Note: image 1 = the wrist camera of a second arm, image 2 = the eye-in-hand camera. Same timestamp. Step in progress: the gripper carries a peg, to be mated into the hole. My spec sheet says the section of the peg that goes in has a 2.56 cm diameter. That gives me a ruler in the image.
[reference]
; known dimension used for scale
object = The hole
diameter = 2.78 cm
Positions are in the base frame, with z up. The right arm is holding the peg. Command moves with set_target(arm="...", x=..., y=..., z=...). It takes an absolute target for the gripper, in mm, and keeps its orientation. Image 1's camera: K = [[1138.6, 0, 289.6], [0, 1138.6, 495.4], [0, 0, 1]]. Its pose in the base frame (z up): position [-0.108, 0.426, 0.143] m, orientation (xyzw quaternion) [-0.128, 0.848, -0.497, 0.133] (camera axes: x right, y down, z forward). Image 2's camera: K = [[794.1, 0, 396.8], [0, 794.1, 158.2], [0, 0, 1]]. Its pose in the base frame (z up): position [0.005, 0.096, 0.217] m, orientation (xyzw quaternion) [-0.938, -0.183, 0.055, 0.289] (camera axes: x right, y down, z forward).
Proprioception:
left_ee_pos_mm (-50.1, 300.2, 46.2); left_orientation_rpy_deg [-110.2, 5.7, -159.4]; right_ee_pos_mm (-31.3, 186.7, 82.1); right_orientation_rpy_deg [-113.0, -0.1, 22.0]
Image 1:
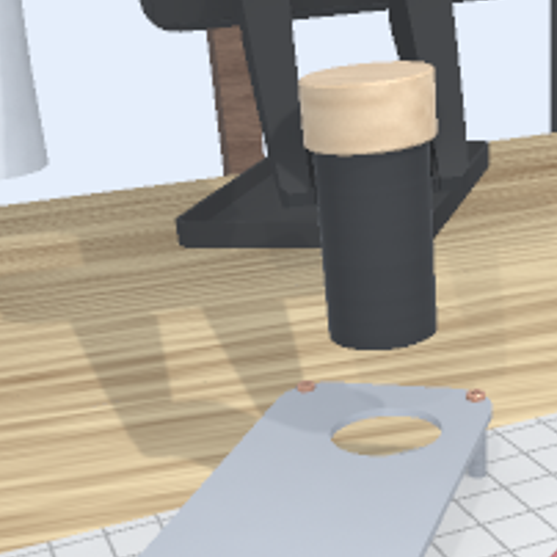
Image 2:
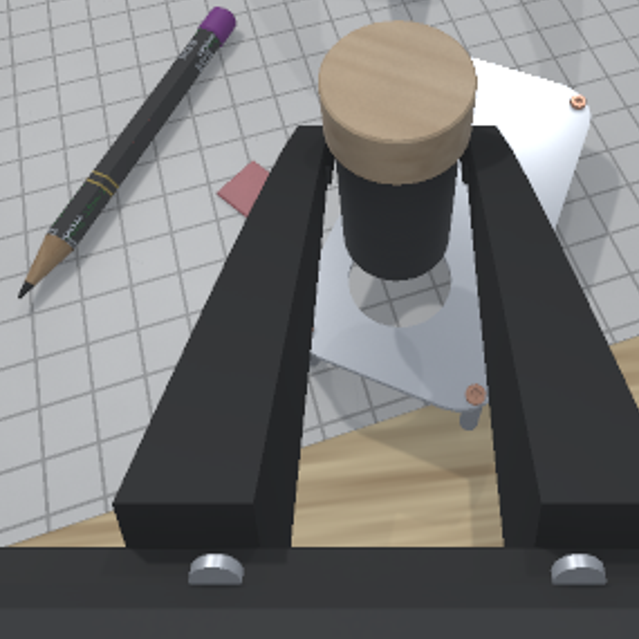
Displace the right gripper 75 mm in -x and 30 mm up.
set_target(arm="right", x=-106.3, y=186.7, z=112.1)
